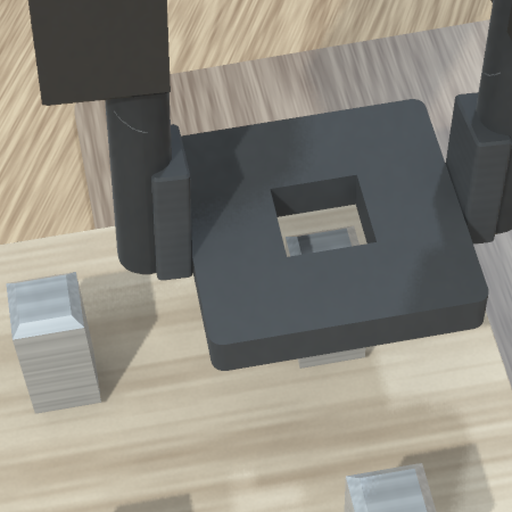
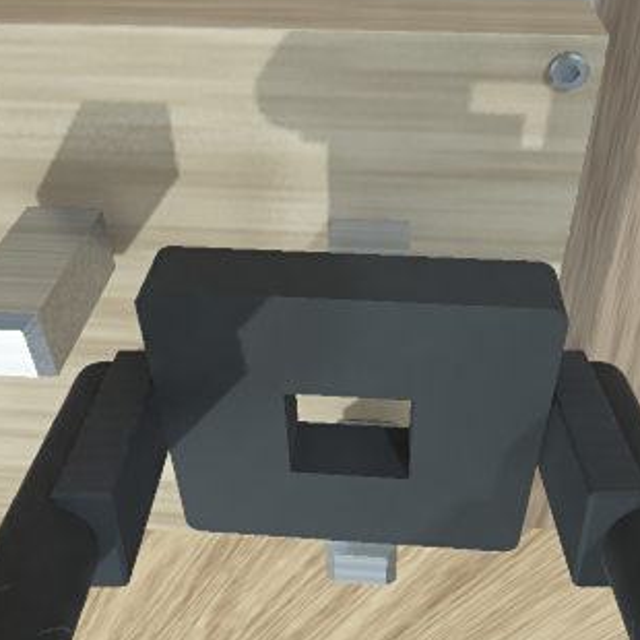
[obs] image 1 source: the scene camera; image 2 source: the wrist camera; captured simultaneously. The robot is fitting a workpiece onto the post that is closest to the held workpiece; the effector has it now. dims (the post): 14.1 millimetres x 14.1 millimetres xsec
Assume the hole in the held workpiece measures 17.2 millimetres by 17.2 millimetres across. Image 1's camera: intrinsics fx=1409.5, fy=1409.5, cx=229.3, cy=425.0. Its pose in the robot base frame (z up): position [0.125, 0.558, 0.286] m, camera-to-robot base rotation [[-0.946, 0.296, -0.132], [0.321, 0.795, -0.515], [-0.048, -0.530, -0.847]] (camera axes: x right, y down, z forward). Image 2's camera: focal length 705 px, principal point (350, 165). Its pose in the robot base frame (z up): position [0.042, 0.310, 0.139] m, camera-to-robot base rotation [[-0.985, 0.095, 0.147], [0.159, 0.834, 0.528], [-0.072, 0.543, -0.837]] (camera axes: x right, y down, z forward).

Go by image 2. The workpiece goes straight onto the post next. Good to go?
Yes. It's lined up and straight, so push it straight on.
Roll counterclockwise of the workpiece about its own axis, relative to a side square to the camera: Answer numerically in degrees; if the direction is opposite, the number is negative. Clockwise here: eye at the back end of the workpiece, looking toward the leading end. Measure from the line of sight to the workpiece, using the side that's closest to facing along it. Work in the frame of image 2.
3
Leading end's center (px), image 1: (322, 244)
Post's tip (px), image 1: (327, 251)
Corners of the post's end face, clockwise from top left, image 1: (297, 236), (346, 228), (357, 267), (307, 275)
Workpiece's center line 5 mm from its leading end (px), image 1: (322, 227)
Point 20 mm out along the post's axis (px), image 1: (328, 183)
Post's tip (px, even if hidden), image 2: (361, 372)
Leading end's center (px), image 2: (353, 387)
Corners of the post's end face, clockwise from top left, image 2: (327, 347), (395, 351), (393, 396), (328, 393)
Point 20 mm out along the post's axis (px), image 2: (351, 496)
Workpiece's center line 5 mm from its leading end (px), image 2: (350, 415)
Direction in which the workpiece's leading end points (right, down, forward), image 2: [0.07, -0.54, 0.84]
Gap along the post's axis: 2.7 mm
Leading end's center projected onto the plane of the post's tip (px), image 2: (354, 372)
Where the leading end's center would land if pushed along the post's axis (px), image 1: (322, 252)
